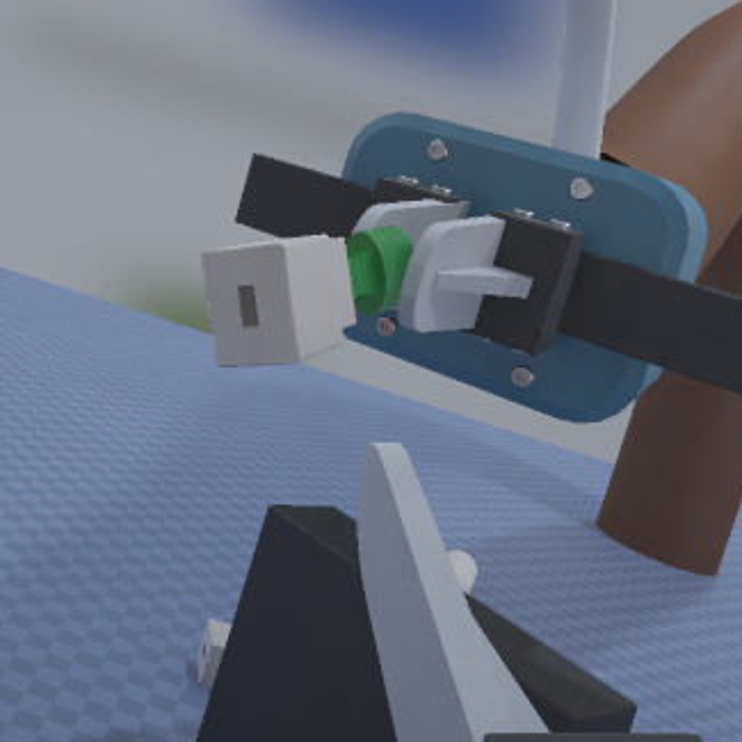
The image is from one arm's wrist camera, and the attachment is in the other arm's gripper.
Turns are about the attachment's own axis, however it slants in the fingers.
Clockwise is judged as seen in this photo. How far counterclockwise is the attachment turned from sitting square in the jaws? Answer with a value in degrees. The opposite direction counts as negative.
+23.6
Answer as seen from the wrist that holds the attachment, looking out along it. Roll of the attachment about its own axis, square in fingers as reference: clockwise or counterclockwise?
Clockwise
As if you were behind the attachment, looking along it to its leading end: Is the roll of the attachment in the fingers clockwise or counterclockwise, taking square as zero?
Clockwise
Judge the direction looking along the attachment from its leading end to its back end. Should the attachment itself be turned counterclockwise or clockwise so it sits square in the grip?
Clockwise
